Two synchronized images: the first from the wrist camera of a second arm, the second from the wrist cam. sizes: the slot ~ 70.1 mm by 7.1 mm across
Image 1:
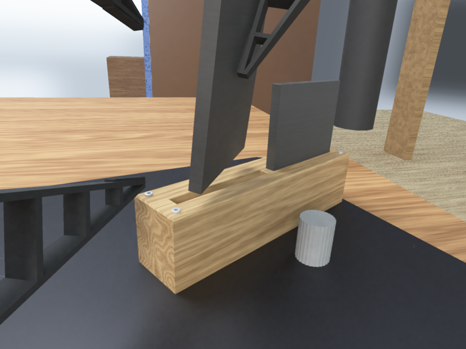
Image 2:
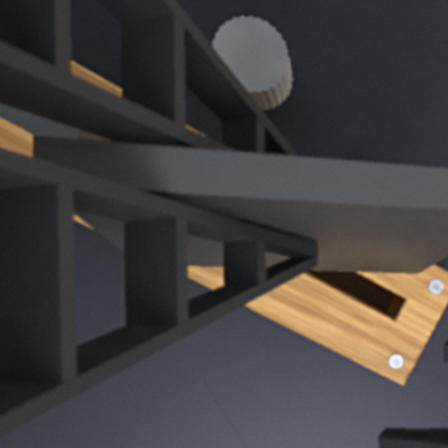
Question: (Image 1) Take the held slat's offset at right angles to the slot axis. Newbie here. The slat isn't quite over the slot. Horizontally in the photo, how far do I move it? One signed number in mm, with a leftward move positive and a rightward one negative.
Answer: -2.2 mm
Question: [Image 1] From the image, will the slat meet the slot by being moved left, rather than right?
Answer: No
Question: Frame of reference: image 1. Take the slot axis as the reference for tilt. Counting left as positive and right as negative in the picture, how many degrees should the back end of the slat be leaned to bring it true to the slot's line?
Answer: 5°
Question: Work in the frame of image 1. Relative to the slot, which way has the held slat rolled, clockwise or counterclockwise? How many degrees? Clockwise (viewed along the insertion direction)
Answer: counterclockwise, 27°
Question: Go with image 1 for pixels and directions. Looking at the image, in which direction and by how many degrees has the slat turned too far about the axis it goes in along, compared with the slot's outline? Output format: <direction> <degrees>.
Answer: counterclockwise 27
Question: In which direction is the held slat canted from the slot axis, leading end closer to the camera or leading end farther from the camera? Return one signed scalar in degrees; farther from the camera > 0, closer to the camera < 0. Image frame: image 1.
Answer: 6
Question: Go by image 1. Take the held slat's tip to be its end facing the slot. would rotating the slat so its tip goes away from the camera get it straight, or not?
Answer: no
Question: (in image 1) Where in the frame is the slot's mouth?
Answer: (223, 184)
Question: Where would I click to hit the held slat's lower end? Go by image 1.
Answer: (220, 166)
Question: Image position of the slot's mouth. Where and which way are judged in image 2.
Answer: (287, 249)
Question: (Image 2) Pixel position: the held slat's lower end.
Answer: (287, 256)
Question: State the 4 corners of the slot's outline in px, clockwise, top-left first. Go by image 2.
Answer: (169, 170), (406, 298), (394, 320), (157, 194)
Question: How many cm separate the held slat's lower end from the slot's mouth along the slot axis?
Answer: 1.10 cm
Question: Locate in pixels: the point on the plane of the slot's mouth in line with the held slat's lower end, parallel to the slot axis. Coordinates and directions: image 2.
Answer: (289, 257)
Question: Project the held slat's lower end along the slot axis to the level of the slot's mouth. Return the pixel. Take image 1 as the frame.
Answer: (220, 184)
